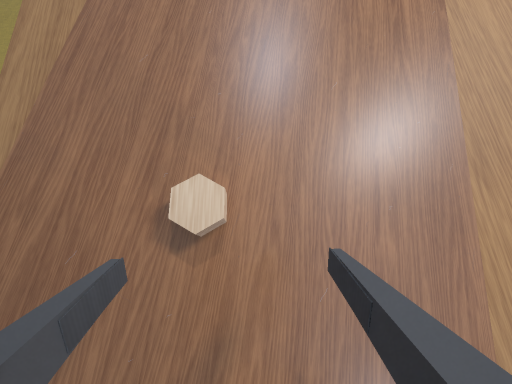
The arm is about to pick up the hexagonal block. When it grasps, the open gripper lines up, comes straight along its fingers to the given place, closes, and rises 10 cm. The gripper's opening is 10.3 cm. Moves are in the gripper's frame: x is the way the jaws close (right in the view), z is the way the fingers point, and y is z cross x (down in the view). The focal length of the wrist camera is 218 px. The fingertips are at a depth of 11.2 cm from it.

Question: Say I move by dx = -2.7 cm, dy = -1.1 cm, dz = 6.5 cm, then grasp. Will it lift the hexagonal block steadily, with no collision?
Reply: Yes.

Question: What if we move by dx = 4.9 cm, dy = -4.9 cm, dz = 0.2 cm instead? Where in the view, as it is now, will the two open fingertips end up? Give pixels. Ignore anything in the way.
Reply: (217, 168) and (430, 162)

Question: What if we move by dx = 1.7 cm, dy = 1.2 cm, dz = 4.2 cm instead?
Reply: (185, 247) and (328, 241)

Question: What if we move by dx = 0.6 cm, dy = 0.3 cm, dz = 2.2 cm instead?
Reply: (156, 251) and (324, 243)

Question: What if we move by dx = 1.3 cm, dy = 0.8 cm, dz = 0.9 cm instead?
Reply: (160, 271) and (343, 262)

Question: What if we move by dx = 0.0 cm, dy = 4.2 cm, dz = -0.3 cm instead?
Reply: (136, 340) and (325, 328)

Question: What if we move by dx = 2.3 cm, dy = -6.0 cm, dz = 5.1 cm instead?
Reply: (186, 143) and (338, 139)
